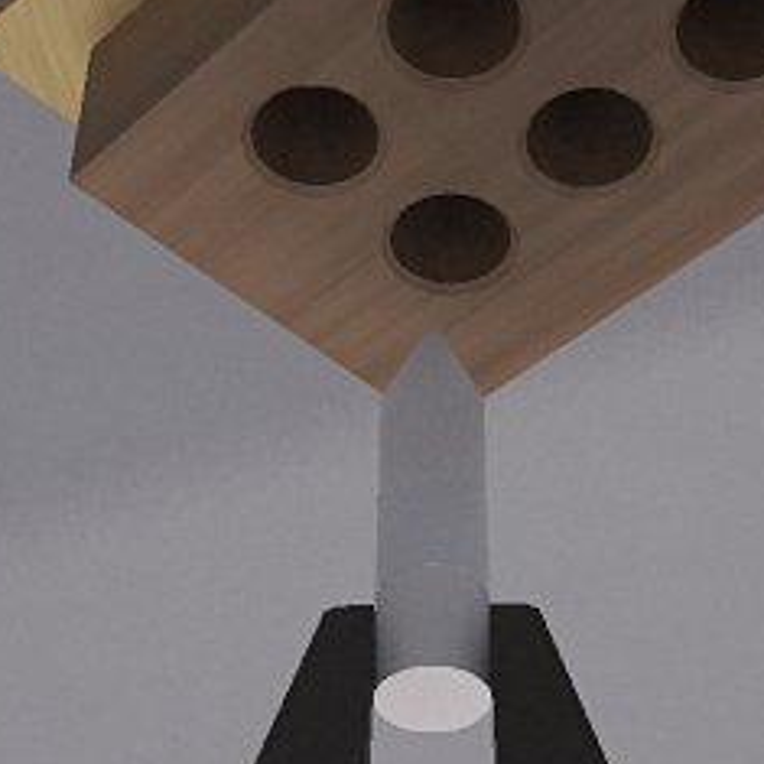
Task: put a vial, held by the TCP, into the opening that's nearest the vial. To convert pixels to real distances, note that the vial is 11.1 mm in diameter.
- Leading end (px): (432, 340)
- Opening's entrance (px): (450, 245)
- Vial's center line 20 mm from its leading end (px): (432, 480)
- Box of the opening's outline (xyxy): [390, 200, 511, 289]
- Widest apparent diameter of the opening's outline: 121 px
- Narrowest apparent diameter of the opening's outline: 89 px
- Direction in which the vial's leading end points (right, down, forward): [-0.01, -0.78, 0.63]
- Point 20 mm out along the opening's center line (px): (452, 377)
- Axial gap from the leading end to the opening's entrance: 0.0103 m
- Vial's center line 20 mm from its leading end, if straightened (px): (432, 480)
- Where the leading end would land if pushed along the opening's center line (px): (432, 274)

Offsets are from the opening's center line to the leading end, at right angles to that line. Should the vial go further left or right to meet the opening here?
right

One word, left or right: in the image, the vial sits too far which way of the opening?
left

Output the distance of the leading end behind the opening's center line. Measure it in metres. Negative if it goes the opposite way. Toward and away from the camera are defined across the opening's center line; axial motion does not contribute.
0.0044

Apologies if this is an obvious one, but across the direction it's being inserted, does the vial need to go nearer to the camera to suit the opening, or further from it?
nearer
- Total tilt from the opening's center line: 0.0 deg
